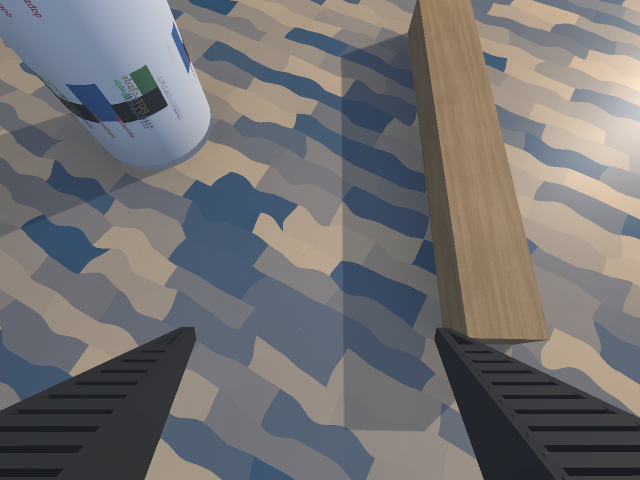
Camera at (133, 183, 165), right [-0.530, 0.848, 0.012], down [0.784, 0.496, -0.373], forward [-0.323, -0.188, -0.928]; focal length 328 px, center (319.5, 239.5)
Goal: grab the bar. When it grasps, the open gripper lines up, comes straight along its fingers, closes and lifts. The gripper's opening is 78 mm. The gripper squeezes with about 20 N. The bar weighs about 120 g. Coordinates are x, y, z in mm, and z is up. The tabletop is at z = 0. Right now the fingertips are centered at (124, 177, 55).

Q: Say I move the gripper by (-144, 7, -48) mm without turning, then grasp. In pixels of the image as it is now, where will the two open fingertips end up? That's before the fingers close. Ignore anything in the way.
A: (389, 136) and (519, 137)

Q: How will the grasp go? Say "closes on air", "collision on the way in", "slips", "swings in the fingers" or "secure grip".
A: secure grip

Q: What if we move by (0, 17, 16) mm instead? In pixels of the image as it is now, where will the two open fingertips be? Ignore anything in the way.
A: (224, 361) and (510, 361)

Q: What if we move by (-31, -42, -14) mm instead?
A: (177, 215) and (363, 216)

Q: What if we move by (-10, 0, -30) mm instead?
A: (235, 320) and (421, 320)
